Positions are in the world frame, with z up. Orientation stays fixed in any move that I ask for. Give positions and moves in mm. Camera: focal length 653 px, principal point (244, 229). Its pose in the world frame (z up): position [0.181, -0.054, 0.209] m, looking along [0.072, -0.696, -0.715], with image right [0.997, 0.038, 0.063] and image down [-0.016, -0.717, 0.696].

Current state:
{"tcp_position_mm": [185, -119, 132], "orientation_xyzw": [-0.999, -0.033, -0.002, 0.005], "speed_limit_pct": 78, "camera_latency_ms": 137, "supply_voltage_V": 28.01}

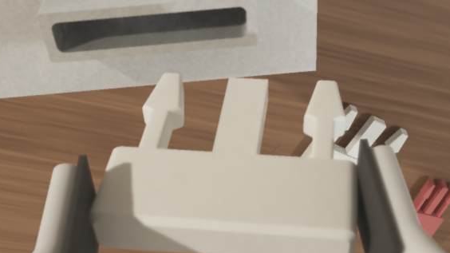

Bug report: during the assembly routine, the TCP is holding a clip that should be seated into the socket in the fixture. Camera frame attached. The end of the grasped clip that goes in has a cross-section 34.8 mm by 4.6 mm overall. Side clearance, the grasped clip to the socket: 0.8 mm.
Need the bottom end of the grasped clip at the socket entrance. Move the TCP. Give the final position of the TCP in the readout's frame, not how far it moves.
[167, -114, 120]
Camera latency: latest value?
137 ms
